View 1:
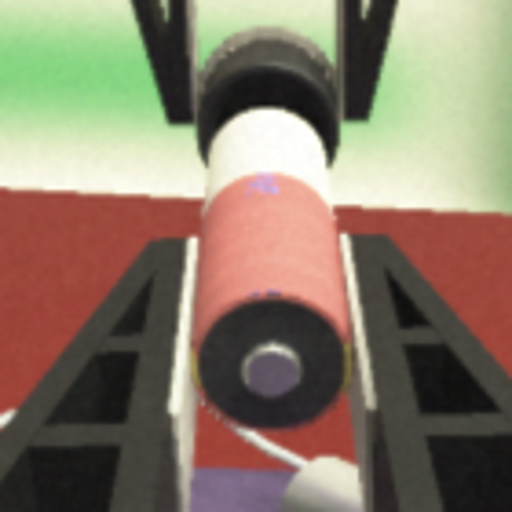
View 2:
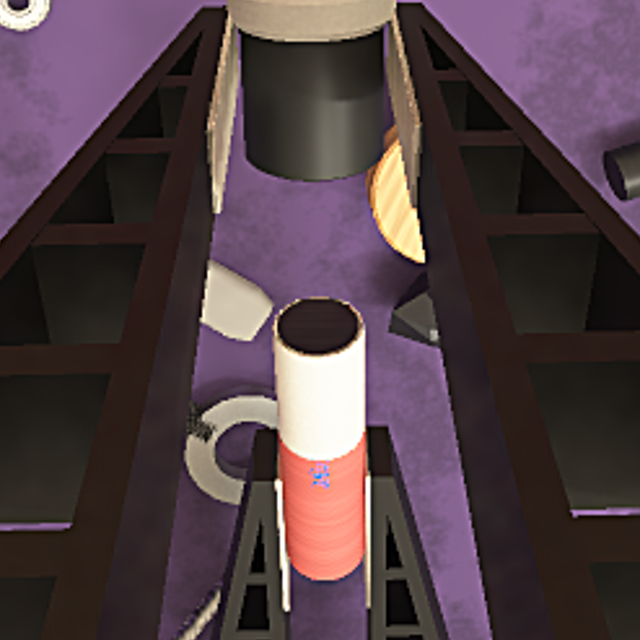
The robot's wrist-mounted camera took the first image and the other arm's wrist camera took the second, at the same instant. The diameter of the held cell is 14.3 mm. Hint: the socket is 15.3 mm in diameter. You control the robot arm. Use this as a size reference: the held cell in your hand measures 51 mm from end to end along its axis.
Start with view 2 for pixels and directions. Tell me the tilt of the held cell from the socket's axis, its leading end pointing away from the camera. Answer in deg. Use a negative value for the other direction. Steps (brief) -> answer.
Leading end at (318, 324)
50 mm back along its center line: (325, 544)
If it were straight, that would be at (323, 568)
The difference has a component of 23.6 px farther from the camera
At about 4.82 px/mm, that's 23.6 / 4.82 = 4.9 mm
Its back end leans asin(4.9 / 50) = 6° that way, so its leading end points closer to the camera
=> -6

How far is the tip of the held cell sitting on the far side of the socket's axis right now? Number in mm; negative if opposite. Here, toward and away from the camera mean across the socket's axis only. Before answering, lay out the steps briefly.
View 2: leading end at (318, 324), socket at (314, 151)
View 1: leading end at (266, 165), socket at (268, 135)
Let g be the gap along the axis, d the offset away from view 2's camera, and s the offset to the right in view 2
s ≈ 0.0 mm
In view 2 it looks 26.9 mm out along the axis: 0.91 g - 0.41 d = 26.9
In view 1 it looks 3.6 mm out along the axis: 0.23 g + 0.97 d - 0.04 s = 3.6
Solving: g = 28.2 mm, d = -3.0 mm
=> -3.0
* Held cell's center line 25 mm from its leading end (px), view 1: (268, 248)
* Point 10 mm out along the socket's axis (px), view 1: (267, 152)
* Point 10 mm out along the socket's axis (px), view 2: (315, 211)
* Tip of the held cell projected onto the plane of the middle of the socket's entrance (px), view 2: (314, 159)
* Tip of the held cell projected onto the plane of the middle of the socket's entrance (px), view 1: (267, 115)
